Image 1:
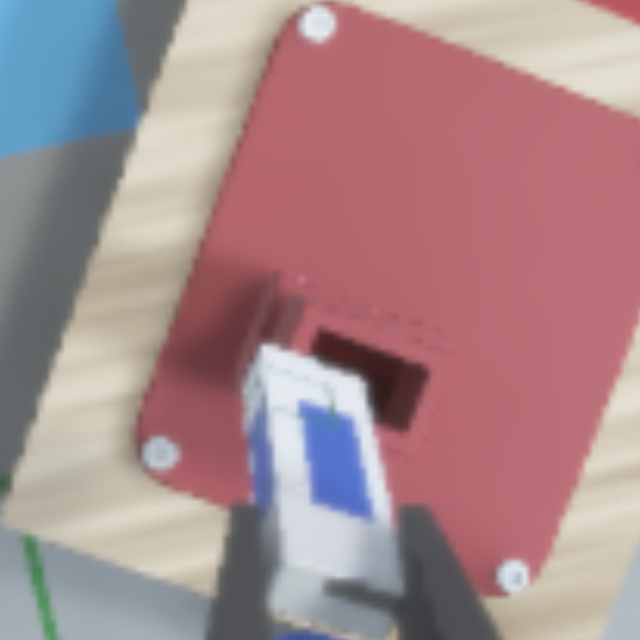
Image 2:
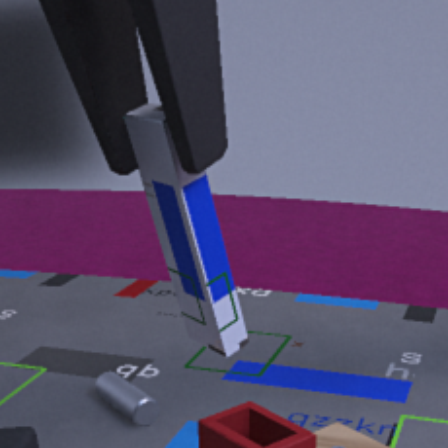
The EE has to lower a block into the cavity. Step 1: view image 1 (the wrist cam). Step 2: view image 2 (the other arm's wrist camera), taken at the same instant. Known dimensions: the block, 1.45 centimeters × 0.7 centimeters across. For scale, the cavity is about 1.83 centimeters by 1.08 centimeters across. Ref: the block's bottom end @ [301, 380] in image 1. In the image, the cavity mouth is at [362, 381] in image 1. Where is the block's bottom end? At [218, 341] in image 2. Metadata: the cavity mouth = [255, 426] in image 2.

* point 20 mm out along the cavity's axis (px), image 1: [384, 398]
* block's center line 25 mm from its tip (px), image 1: [314, 462]
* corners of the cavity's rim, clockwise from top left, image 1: [317, 326], [432, 368], [406, 435], [292, 395]
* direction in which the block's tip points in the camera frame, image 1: [0.00, -0.46, 0.89]
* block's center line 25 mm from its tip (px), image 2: [193, 251]
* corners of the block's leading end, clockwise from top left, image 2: [192, 339], [210, 326], [246, 343], [227, 357]
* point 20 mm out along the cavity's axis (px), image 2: [254, 349]
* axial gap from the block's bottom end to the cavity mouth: 18.9 mm
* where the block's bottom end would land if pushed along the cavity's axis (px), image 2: [221, 412]
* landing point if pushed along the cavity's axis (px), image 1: [286, 365]

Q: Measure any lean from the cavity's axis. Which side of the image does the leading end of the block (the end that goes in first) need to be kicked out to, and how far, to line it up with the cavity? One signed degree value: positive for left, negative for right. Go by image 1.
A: 3°

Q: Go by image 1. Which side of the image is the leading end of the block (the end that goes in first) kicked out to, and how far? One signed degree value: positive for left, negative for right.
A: -3°

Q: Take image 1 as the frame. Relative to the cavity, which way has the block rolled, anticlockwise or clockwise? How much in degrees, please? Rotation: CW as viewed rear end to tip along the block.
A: 1° anticlockwise

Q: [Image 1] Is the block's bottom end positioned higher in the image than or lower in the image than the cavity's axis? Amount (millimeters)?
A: 2.4 mm higher

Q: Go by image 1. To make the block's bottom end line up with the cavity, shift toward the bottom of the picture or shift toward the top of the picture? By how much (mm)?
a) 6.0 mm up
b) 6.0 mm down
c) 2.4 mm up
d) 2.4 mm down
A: d

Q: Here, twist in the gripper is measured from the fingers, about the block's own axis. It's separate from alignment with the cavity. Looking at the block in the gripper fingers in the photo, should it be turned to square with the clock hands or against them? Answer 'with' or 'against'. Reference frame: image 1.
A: against

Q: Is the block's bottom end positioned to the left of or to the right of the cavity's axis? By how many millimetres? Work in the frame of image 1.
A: 11.4 mm left

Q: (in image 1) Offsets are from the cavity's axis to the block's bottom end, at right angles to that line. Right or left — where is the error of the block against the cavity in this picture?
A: Left

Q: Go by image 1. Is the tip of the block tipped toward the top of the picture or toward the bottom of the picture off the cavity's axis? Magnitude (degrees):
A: 18° up
